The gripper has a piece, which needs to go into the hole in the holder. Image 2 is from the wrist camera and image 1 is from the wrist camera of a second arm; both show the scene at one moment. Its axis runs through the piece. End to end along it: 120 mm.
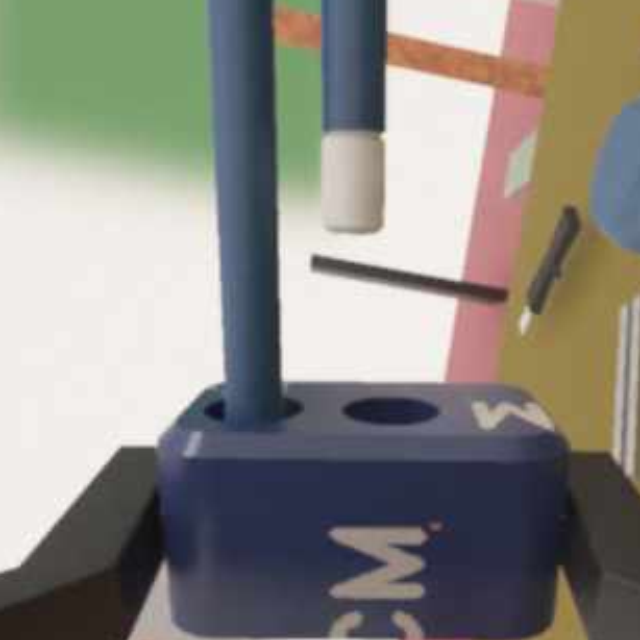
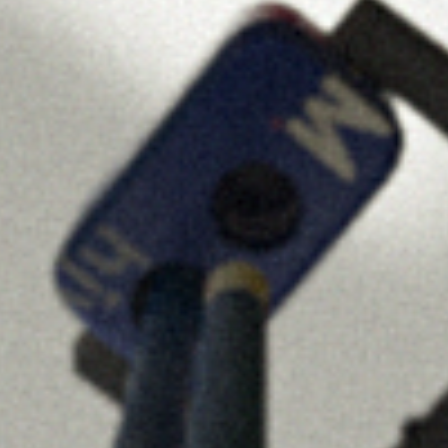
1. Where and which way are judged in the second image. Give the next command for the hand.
Move the piece 2.1 mm right and 4.8 mm up in the image. Then guide it straight in.
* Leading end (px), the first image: x=353, y=233
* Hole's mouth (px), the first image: x=391, y=410
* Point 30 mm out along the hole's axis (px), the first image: x=395, y=178
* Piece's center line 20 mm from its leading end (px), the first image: x=354, y=59
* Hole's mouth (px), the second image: x=256, y=209
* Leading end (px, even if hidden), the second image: x=238, y=289
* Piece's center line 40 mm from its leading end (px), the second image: x=230, y=399
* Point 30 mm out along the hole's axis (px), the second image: x=254, y=266
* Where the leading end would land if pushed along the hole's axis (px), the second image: x=242, y=242
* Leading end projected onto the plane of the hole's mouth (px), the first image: x=353, y=412
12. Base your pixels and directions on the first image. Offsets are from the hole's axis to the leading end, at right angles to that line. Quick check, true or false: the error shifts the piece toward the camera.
True
